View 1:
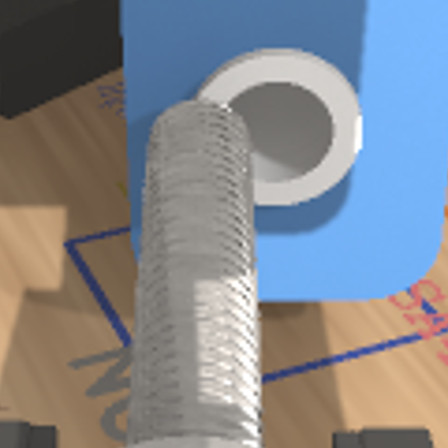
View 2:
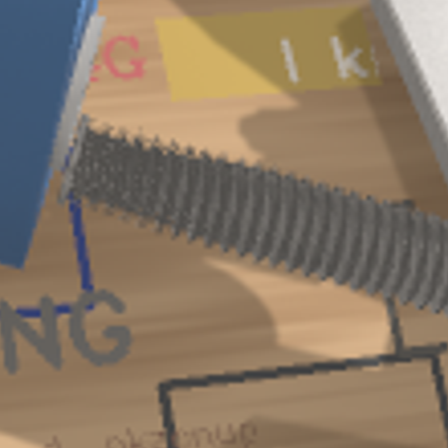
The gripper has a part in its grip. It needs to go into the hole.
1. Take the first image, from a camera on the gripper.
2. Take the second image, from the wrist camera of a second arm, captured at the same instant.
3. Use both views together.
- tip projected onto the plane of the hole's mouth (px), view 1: (199, 140)
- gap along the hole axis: 0 mm
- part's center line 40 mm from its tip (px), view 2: (384, 249)
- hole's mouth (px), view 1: (275, 133)
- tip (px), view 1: (199, 142)

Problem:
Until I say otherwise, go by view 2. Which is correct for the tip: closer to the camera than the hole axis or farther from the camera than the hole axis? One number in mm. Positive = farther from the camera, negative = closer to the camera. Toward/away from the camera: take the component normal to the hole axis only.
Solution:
-3
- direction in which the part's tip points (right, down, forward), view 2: [-0.95, -0.27, 0.16]
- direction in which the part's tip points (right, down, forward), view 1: [0.03, -0.57, 0.82]
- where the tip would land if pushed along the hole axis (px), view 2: (65, 158)
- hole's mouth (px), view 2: (84, 94)
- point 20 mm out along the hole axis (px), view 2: (240, 139)
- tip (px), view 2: (69, 159)
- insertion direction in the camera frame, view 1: [0.03, -0.57, 0.82]

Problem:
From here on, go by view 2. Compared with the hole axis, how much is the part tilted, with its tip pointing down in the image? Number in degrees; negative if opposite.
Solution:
0
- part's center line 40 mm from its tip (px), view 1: (195, 363)
